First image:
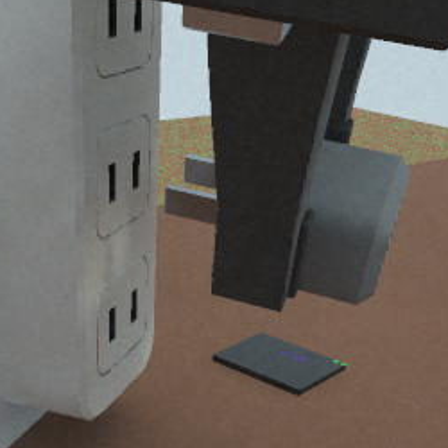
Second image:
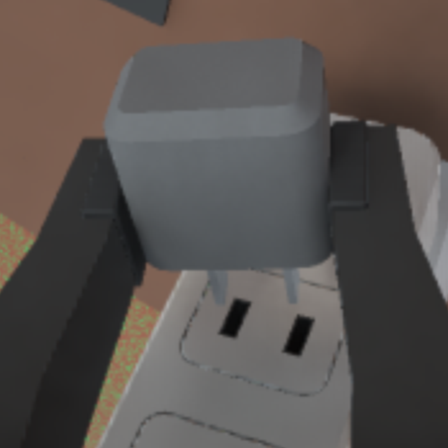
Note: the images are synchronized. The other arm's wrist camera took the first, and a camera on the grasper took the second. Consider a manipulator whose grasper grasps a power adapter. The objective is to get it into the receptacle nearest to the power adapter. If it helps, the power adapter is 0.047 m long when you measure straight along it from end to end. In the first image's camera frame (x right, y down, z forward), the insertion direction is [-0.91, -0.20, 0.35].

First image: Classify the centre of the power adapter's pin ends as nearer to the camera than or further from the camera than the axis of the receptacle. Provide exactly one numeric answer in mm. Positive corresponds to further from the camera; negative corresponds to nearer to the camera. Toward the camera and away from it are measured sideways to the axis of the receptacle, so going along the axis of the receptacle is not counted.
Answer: 0.0
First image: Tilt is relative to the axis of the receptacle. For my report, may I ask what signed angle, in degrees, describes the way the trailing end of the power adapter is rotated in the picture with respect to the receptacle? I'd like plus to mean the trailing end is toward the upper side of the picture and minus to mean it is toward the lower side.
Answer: -6°
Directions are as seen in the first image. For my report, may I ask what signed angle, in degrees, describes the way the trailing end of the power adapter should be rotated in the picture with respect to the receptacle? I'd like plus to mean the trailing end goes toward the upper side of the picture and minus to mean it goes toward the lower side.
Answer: +6°
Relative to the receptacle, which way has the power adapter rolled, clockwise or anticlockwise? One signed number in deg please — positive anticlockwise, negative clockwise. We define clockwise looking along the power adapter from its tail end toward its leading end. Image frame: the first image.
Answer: 17
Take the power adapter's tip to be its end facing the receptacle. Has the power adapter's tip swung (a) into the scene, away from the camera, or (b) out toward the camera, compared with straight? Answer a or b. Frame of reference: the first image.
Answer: b
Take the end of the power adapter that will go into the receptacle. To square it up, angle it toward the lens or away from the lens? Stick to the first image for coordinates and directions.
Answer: Away from the lens
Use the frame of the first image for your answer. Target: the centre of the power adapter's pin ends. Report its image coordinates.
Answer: (175, 182)
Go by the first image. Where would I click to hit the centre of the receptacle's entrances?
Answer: (124, 176)
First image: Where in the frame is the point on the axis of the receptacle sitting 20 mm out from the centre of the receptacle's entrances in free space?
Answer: (209, 186)
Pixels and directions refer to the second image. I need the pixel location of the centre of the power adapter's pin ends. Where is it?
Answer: (258, 292)
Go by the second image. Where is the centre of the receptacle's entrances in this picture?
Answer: (266, 326)
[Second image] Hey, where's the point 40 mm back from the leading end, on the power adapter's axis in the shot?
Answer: (219, 113)
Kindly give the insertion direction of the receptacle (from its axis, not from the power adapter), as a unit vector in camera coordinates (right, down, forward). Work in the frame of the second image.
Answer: [0.06, 0.68, 0.73]
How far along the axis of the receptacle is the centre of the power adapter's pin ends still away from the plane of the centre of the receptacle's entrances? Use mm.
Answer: 12.1 mm
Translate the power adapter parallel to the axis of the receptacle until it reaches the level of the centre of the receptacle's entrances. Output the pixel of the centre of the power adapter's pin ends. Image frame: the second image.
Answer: (266, 326)
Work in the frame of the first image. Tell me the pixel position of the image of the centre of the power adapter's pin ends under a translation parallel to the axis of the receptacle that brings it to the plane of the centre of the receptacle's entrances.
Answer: (124, 176)
